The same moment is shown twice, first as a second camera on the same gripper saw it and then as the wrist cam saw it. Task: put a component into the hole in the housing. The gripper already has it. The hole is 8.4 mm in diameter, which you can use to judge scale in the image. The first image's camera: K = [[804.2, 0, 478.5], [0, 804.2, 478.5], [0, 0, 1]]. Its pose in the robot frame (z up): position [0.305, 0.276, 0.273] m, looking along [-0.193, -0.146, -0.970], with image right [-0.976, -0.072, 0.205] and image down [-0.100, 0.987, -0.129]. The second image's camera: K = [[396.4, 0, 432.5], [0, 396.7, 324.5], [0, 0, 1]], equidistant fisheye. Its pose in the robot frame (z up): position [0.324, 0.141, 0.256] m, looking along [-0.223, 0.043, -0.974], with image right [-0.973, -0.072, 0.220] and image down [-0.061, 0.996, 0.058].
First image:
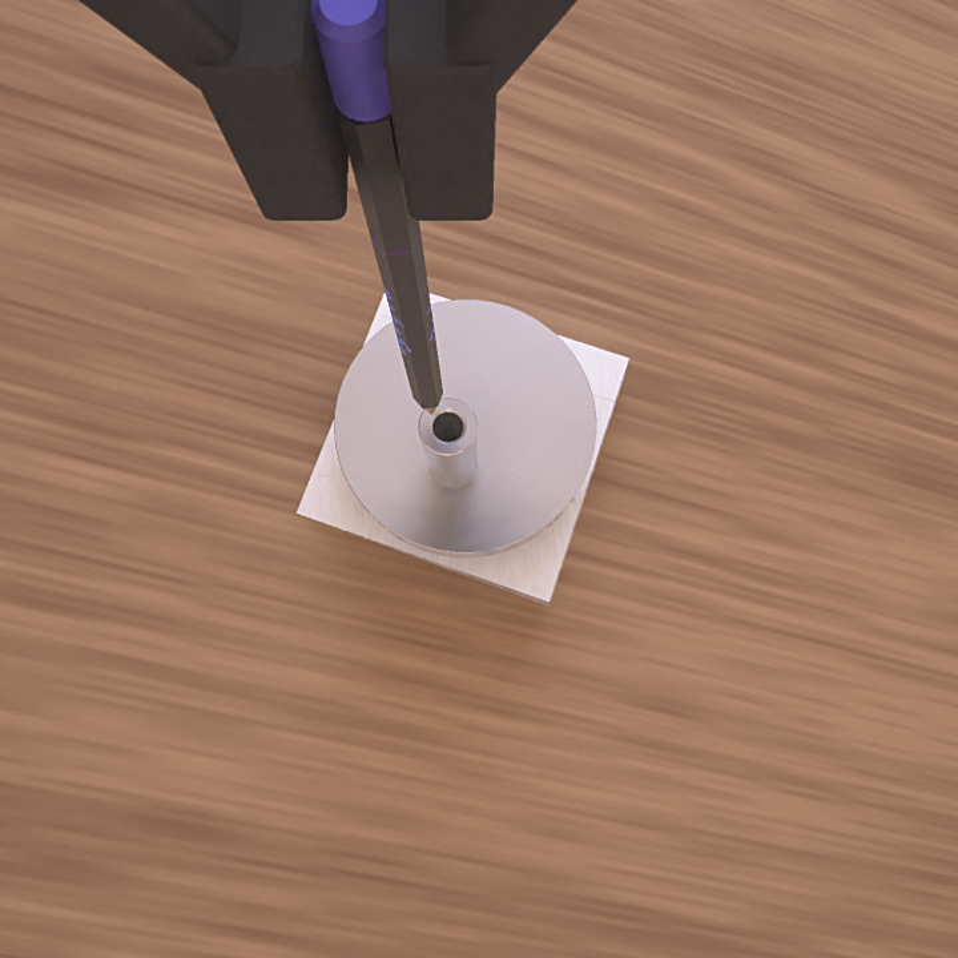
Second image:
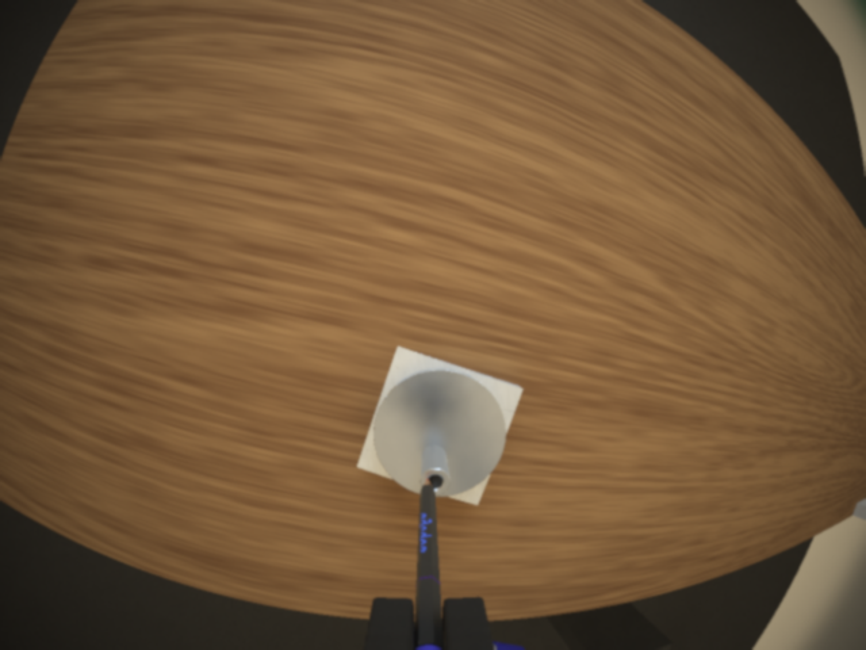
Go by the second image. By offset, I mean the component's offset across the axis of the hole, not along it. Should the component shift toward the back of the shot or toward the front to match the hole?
Toward the back

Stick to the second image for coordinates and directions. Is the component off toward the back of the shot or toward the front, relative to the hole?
Toward the front

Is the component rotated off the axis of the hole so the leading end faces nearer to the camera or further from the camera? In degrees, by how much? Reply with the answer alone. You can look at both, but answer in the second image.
0°
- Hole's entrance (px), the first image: (447, 426)
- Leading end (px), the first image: (431, 413)
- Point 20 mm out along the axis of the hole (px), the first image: (444, 403)
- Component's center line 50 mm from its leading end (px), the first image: (417, 342)
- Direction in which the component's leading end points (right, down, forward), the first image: [0.00, 0.20, 0.98]
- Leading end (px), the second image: (427, 479)
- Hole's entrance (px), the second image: (435, 482)
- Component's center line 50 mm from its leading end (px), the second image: (427, 523)
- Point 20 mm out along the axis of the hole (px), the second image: (436, 497)
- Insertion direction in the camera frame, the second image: [-0.01, 0.01, 1.00]
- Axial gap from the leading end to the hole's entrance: 3 mm
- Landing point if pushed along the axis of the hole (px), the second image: (427, 477)
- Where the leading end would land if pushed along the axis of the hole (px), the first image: (432, 416)
